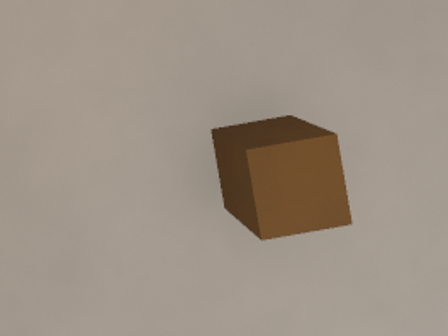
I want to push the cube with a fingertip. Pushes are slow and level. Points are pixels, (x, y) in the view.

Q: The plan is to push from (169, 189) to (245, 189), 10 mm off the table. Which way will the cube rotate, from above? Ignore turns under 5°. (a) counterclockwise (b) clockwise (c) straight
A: a
